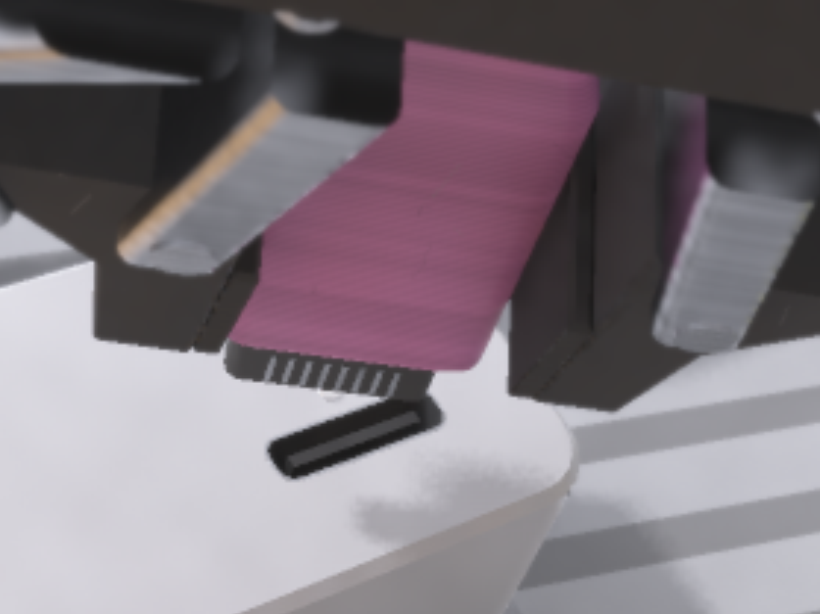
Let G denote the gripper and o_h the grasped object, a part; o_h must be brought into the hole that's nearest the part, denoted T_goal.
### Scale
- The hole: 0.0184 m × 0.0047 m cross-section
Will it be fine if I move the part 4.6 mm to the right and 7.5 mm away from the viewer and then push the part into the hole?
No. Twist the part 31 deg anticlockwise, as seen from its tail end. Then make that move, and guide it straight in.
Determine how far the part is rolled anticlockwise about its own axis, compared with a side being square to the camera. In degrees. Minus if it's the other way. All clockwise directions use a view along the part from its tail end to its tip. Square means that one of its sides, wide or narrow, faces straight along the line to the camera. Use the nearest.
17
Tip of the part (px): [325, 373]
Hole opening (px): [357, 433]
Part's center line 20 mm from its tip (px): [382, 227]
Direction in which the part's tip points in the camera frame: [-0.32, 0.58, 0.75]
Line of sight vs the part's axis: 39 deg
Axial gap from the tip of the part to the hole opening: 15.7 mm
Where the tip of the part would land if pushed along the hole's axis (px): [286, 475]
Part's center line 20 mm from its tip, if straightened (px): [383, 224]
